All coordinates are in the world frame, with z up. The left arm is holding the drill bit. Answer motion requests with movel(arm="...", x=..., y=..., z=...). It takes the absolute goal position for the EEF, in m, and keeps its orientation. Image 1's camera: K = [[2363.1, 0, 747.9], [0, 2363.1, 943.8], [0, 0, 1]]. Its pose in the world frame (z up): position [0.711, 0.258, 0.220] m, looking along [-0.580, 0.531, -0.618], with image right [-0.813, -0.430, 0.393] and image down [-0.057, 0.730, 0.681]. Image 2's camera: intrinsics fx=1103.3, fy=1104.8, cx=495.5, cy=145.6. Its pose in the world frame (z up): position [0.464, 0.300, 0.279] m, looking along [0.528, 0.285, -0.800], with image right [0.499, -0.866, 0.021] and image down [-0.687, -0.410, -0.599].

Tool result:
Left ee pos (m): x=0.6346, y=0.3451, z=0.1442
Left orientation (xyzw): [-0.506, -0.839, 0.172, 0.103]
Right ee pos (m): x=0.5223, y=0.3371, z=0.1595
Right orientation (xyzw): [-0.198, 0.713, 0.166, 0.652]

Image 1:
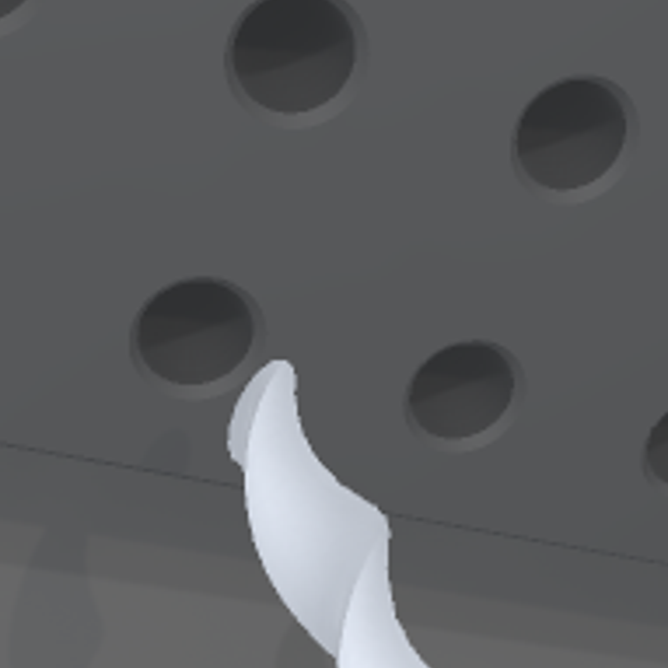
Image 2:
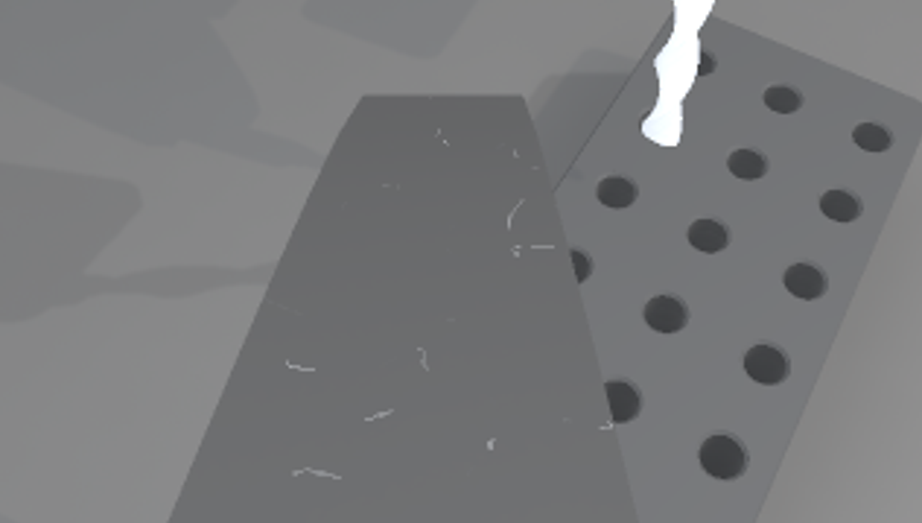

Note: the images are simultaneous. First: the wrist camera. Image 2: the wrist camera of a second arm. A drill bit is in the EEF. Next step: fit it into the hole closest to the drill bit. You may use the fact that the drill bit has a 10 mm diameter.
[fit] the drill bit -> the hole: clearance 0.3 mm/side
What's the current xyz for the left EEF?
x=0.6346, y=0.3451, z=0.1442
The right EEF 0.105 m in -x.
movel(arm="right", x=0.4173, y=0.3371, z=0.1595)
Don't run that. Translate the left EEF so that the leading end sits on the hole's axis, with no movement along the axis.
movel(arm="left", x=0.6309, y=0.3527, z=0.1442)
